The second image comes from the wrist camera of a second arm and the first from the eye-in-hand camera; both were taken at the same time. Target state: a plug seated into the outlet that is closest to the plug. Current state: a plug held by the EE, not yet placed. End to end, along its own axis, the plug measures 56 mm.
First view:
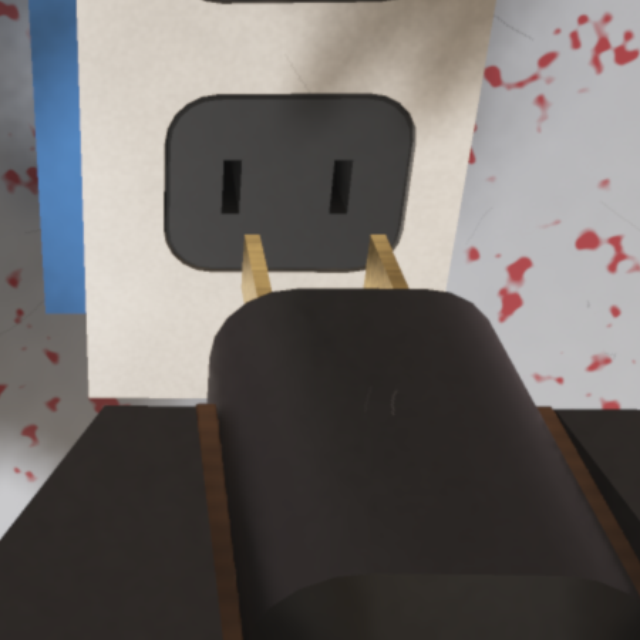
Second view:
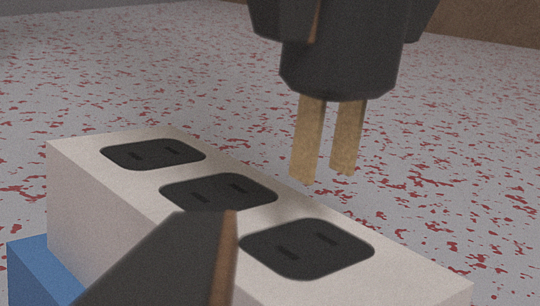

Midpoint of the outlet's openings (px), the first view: (286, 187)
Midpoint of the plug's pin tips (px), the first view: (311, 260)
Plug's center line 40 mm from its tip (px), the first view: (394, 533)
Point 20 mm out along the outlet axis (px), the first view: (307, 271)
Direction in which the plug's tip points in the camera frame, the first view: [0.04, -0.52, 0.85]
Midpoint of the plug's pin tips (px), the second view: (321, 176)
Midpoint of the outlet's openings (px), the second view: (306, 245)
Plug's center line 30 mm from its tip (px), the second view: (344, 38)
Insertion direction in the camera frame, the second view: [-0.11, 0.94, 0.33]
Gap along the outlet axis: 16.9 mm
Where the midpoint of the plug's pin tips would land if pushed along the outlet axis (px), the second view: (310, 245)
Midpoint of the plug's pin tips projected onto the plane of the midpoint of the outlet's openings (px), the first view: (292, 190)

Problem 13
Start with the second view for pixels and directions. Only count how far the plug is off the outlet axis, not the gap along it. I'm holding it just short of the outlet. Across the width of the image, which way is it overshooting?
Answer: To the right.

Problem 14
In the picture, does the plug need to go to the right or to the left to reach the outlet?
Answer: It needs to go to the left.

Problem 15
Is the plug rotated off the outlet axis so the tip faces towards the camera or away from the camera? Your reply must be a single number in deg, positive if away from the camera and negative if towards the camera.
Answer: -0.7
